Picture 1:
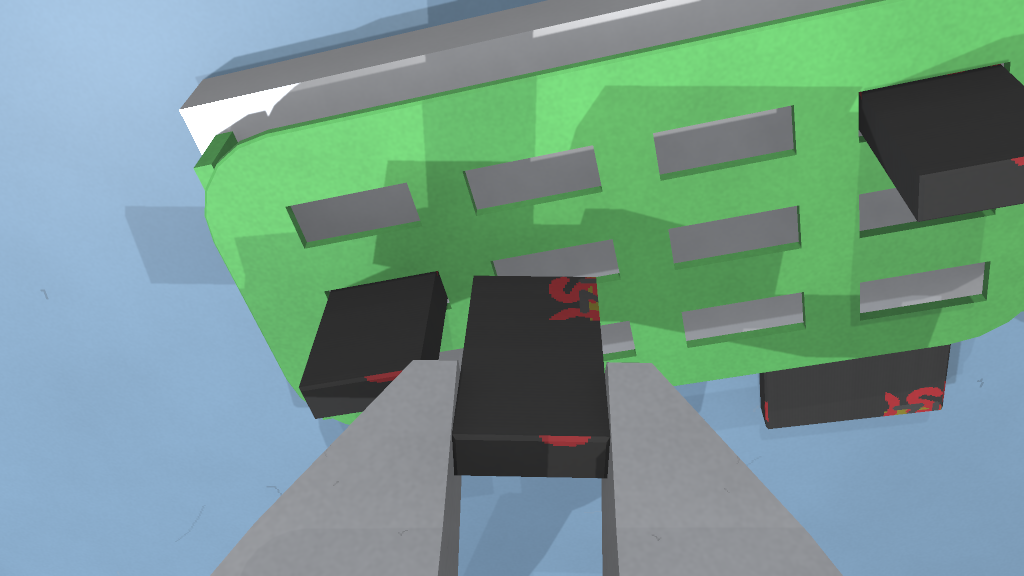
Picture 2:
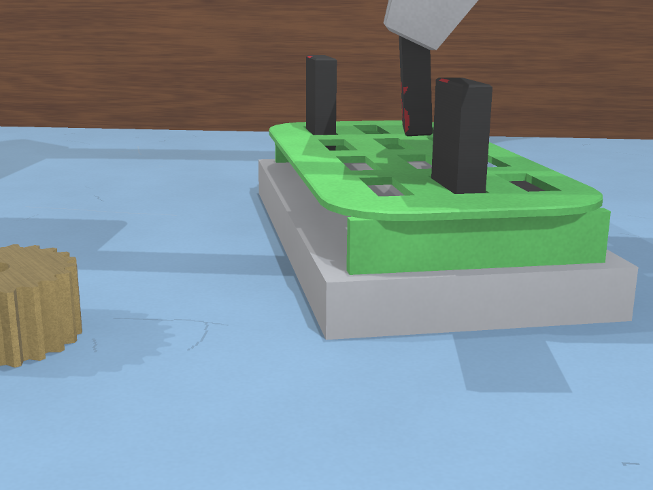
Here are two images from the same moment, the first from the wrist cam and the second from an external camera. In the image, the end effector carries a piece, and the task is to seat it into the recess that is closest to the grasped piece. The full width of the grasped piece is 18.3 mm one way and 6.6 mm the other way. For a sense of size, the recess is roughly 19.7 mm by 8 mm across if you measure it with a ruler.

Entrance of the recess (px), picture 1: [555, 270]
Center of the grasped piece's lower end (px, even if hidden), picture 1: [534, 293]
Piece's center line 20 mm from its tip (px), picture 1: [532, 375]
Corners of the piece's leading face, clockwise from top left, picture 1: [476, 276], [592, 277], [591, 309], [478, 307]
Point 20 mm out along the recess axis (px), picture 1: [557, 352]
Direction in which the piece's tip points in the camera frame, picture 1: [0.03, -0.54, 0.84]
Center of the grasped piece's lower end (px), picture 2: [416, 130]
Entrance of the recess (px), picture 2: [421, 161]
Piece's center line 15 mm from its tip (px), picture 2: [414, 69]
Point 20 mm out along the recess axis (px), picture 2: [424, 82]
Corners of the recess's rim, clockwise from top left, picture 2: [396, 154], [425, 154], [448, 168], [417, 168]
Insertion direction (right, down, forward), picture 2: [-0.01, 0.96, 0.29]
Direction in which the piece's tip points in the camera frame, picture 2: [0.06, 0.96, 0.28]
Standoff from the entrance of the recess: 8.4 mm
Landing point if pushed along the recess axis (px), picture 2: [415, 163]
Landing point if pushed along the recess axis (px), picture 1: [535, 261]
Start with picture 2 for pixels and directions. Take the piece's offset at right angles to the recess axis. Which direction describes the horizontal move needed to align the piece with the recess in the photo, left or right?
Right
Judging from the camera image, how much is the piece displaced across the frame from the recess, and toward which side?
1.5 mm toward the left
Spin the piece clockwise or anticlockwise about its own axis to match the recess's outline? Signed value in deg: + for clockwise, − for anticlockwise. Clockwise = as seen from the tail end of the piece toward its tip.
-13
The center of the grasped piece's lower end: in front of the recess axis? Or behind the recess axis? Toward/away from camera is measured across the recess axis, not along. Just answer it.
In front
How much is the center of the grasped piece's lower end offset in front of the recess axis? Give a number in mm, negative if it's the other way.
3.4
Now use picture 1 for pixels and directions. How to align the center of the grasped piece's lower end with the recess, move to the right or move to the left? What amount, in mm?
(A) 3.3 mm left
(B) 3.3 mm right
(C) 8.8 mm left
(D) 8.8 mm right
B
